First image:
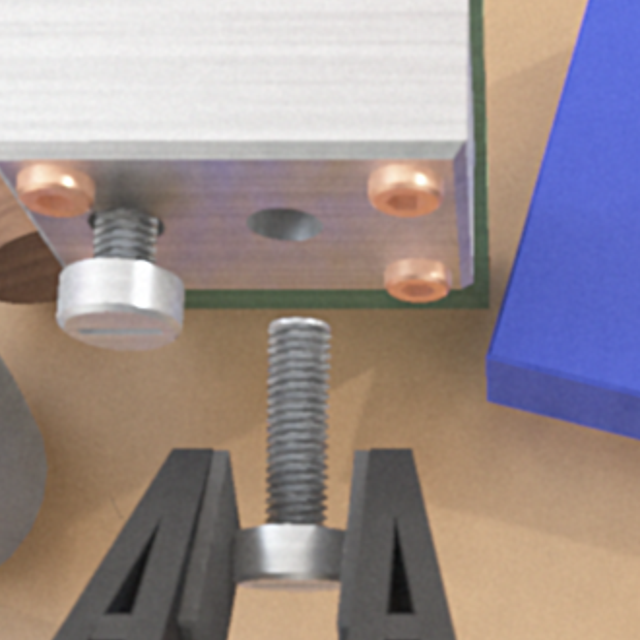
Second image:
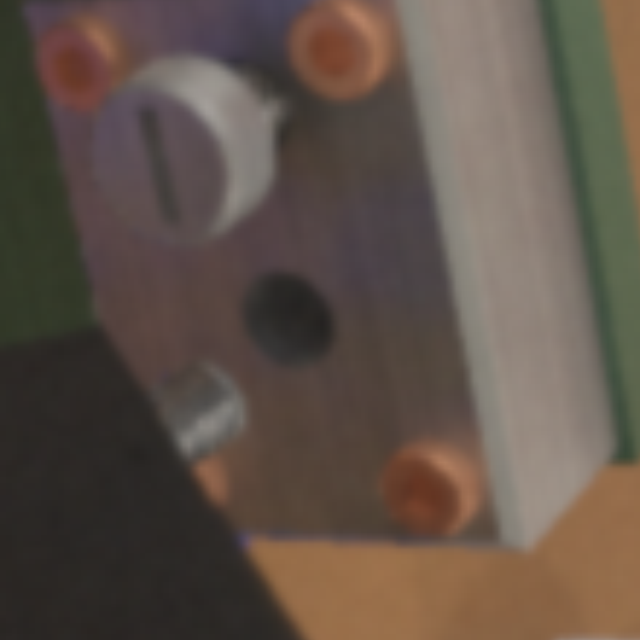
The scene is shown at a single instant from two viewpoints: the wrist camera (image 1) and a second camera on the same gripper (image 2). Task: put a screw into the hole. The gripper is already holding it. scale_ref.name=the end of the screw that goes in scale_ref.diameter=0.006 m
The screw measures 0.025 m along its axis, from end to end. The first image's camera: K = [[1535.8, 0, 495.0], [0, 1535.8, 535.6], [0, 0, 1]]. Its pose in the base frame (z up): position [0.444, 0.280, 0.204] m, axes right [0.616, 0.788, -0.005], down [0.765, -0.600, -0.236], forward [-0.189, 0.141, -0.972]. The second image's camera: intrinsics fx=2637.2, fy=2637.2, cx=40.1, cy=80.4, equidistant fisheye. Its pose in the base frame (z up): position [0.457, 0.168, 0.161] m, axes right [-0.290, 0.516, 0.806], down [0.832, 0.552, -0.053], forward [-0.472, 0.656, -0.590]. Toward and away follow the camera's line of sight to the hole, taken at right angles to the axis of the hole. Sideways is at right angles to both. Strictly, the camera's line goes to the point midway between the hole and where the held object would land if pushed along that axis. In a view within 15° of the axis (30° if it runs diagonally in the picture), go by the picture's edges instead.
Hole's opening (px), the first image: (284, 224)
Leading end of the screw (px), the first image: (299, 326)
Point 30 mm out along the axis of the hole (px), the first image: (273, 530)
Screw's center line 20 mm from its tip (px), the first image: (295, 536)
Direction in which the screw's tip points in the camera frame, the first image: [0.00, -0.99, 0.15]
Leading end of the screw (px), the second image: (209, 402)
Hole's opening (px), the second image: (287, 320)
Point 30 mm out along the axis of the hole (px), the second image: (47, 514)
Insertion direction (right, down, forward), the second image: [0.55, -0.31, 0.78]
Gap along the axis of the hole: 10.0 mm
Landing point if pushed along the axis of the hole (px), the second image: (281, 342)
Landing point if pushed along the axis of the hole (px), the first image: (303, 228)
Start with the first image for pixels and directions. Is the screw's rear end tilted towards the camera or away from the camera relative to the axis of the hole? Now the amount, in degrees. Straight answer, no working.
Away, 5 deg
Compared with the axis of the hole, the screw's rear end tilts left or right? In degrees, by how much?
Right, 1 deg
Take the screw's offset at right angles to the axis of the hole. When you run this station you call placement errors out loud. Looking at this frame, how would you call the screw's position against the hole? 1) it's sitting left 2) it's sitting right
2
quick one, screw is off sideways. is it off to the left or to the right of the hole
to the right
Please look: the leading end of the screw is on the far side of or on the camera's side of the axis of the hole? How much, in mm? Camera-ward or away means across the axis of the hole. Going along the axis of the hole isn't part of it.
Far side, 0.6 mm
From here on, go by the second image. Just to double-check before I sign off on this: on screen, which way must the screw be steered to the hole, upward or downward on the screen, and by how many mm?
Upward, 0.9 mm
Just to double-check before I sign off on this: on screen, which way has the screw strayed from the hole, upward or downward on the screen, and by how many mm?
Downward, 0.9 mm
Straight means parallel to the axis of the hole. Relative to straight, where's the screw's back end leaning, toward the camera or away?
It's leaning away from the camera.
